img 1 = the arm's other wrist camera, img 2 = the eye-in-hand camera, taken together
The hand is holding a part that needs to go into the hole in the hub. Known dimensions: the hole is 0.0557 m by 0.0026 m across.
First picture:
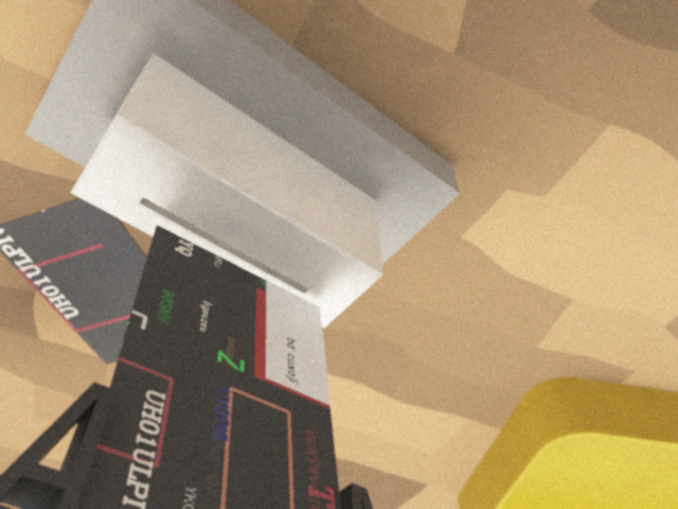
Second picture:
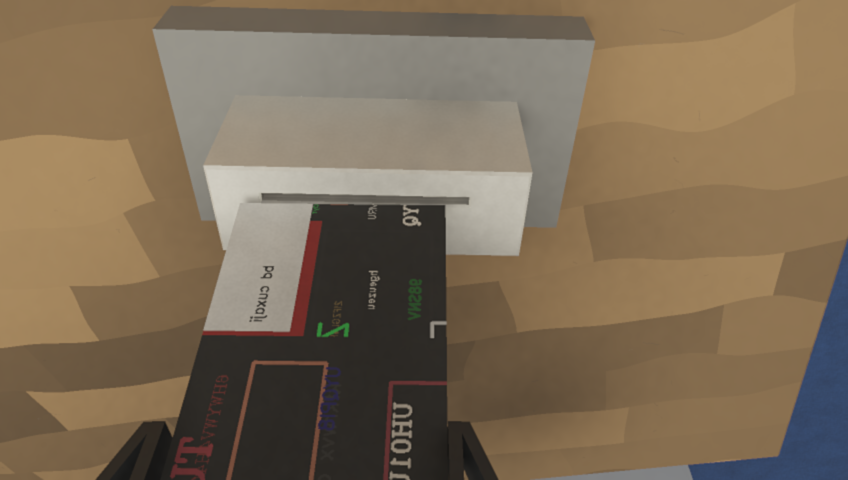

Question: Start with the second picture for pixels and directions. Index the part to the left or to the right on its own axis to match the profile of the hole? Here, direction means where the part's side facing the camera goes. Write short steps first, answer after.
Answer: Across its tip, its midline runs from (245, 203) to (440, 205)
Matched to the hole, that would run from (245, 201) to (440, 207)
So it's rolled about 2° to the left
So: Right
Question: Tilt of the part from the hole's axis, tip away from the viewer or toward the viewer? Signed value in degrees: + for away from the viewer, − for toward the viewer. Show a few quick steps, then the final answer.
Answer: Tip at (342, 204)
50 mm back along its center line: (319, 373)
If it were straight, that would be at (319, 354)
The difference has a component of 20.9 px away from the viewer
At about 3.01 px/mm, that's 20.9 / 3.01 = 6.9 mm
Its rear end leans asin(6.9 / 50) = 8° that way, so its tip points toward the viewer
So: -8
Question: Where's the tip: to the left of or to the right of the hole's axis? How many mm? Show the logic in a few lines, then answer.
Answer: Tip at (342, 204), hole at (365, 200)
Gap along the axis ≈ 3.4 mm
Pushed straight in, it lands at (344, 197)
Its miss has a component of 21.7 px to the left
Scale that way ≈ 3.77 px/mm
Offset = 21.7 / 3.77 = 5.8 mm
So: 5.8 mm left
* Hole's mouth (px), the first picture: (228, 250)
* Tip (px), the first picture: (242, 268)
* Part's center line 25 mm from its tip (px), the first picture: (239, 325)
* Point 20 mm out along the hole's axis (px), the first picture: (218, 298)
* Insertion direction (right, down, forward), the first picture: [0.00, -0.66, 0.76]
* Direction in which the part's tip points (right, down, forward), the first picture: [-0.09, -0.57, 0.81]
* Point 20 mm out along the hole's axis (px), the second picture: (359, 249)
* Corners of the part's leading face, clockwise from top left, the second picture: (245, 202), (440, 204), (440, 207), (246, 204)
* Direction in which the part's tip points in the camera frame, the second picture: [0.02, -0.75, 0.66]
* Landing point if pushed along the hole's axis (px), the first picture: (244, 261)
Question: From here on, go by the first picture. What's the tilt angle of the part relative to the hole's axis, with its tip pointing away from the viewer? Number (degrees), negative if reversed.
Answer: 7
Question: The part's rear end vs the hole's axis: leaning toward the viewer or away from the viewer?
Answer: Toward
